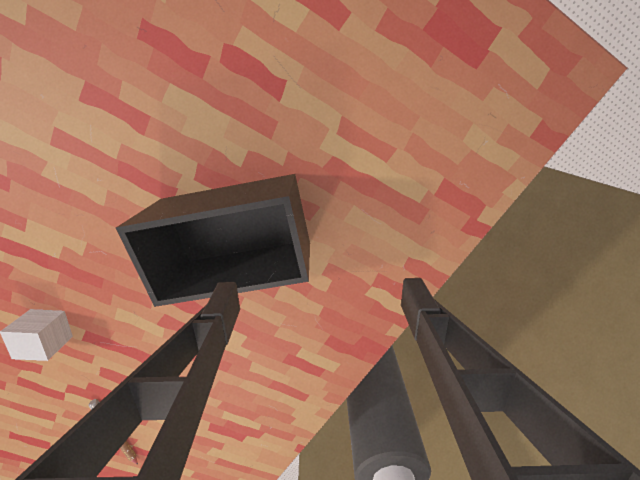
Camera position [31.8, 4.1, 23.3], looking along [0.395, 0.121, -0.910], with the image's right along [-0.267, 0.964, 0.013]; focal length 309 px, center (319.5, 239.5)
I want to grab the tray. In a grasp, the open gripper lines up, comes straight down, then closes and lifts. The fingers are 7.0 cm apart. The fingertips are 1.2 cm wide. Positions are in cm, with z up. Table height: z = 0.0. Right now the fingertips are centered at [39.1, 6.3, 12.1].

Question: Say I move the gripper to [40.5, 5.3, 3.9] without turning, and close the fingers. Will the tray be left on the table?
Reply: No.
